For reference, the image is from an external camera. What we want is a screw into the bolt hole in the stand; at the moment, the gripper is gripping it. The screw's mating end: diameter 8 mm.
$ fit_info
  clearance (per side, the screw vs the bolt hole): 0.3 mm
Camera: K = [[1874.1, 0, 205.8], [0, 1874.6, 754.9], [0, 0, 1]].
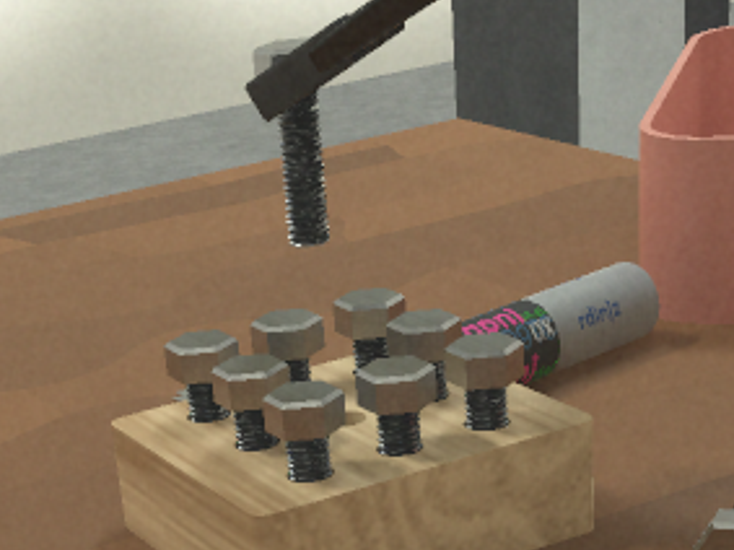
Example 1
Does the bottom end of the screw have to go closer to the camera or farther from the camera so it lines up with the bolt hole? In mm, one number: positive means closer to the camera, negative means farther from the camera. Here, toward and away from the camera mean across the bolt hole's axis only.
9.5
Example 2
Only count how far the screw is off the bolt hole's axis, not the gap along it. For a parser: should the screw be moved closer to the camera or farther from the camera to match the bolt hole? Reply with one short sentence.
It should be moved closer to the camera.
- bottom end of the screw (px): x=309, y=242
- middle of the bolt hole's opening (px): x=343, y=418
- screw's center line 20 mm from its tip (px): x=299, y=132
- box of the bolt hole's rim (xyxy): [321, 411, 366, 426]
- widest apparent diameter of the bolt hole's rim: 45 px
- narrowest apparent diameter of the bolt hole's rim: 15 px
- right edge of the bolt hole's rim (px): x=366, y=416
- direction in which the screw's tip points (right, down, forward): [0.11, 0.87, 0.47]
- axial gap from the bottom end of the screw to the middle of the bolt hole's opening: 31.7 mm
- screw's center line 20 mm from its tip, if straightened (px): x=300, y=132
